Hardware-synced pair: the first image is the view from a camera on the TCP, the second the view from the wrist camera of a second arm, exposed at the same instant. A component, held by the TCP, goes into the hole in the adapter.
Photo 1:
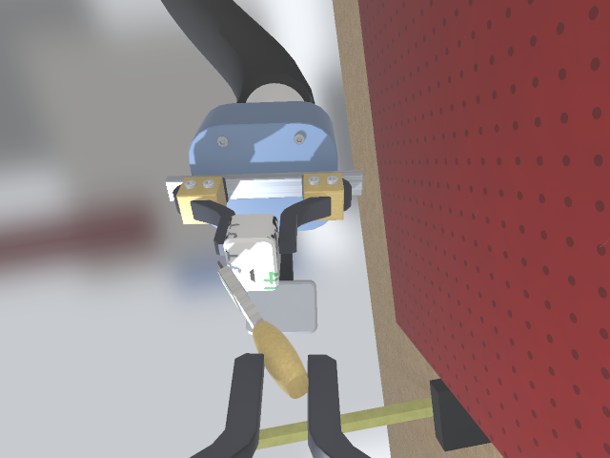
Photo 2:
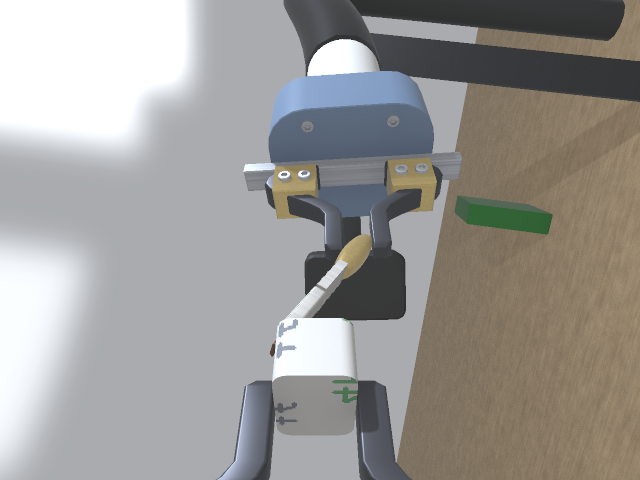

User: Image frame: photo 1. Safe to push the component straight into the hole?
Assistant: No. Tilt the component's rear end 22.0 deg left and 18.9 deg farther from the camera, pivoting on its leading end. Twist it 13.9 deg clockwise, as seen from its rear end. Shift the component 11.7 mm right and 2.1 mm farther from the camera. Then guide it straight in.
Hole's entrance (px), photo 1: (252, 275)
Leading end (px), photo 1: (220, 266)
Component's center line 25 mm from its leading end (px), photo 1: (242, 300)
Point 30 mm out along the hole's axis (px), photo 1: (242, 342)
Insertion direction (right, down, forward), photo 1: [0.00, -0.57, 0.82]
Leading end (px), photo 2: (272, 349)
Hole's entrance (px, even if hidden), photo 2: (314, 338)
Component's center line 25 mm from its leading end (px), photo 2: (317, 298)
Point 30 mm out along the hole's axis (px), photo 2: (315, 256)
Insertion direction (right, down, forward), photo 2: [0.00, 0.63, -0.77]
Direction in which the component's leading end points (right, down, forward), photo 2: [-0.44, 0.41, -0.80]
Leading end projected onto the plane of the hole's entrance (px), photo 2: (272, 351)
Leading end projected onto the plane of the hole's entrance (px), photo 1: (220, 265)
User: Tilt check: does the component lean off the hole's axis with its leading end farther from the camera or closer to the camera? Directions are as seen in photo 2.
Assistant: Closer
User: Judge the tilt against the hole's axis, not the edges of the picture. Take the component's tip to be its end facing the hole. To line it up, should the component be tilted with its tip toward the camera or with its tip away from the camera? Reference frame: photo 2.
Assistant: Tilt it 9.9° with its tip away from the camera.
